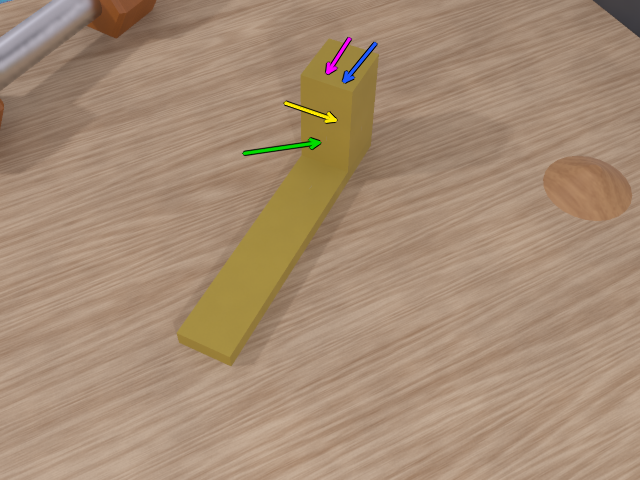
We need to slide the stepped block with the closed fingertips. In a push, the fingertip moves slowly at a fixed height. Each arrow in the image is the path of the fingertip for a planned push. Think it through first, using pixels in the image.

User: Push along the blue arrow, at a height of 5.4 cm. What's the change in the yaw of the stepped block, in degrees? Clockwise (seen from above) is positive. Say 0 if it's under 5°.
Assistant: Center of mass: (315, 159)
Path: (375, 43) to (344, 81)
Looking along the push, its line passes 0.1 cm right of the center of mass.
That leaves almost no lever to turn it.
Answer: 0
